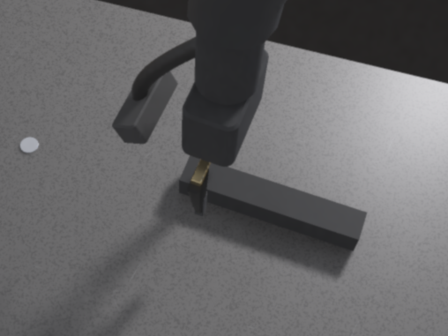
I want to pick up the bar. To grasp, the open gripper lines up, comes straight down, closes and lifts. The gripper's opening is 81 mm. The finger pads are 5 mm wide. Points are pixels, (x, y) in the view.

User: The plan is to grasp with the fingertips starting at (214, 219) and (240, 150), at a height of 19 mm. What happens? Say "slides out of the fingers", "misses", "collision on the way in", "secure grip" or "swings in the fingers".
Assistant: secure grip
